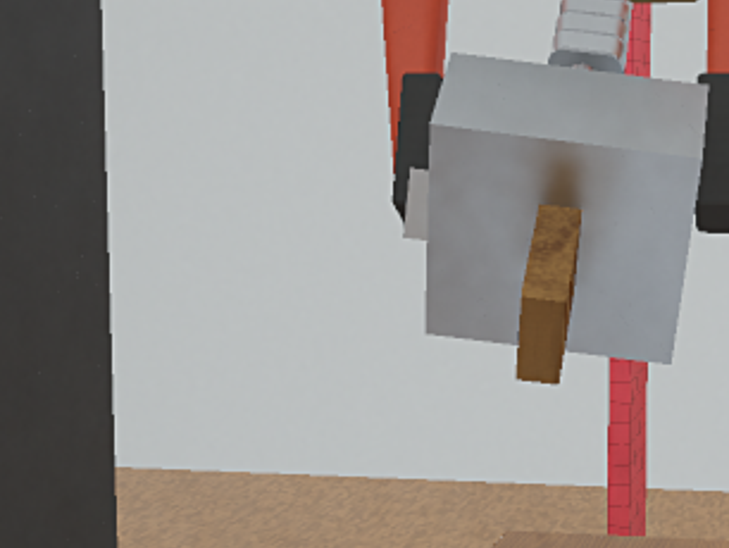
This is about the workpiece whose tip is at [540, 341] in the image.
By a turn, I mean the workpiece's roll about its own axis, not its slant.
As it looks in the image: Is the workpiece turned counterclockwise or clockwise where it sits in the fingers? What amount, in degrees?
8° clockwise

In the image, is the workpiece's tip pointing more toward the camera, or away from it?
Toward

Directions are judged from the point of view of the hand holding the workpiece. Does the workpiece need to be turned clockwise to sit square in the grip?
Yes

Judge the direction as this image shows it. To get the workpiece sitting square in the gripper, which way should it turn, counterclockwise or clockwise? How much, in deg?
8° counterclockwise
